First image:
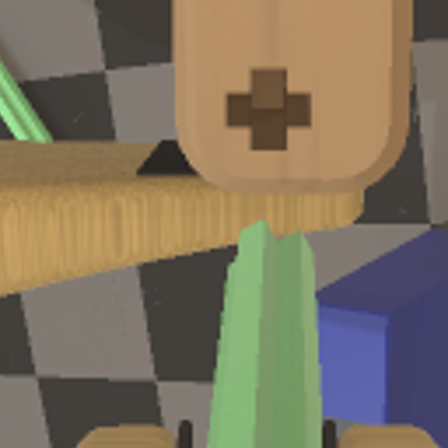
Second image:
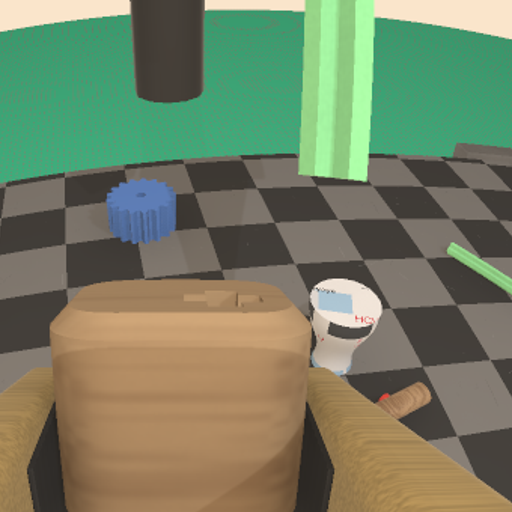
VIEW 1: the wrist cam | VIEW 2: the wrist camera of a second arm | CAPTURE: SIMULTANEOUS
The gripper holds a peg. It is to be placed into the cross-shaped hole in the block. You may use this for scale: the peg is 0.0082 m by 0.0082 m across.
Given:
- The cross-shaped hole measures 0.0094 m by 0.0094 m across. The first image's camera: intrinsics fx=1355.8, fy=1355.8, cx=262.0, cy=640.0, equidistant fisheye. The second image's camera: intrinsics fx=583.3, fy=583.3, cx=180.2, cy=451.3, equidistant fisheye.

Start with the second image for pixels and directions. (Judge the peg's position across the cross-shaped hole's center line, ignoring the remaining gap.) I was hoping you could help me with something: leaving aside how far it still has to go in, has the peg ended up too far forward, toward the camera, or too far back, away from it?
back
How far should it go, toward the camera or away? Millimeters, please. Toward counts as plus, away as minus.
+2.3 mm
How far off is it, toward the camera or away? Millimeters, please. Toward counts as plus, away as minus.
-2.3 mm
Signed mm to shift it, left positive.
12.5 mm
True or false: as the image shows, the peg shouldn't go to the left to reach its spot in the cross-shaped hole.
False
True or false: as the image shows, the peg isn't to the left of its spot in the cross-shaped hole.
True
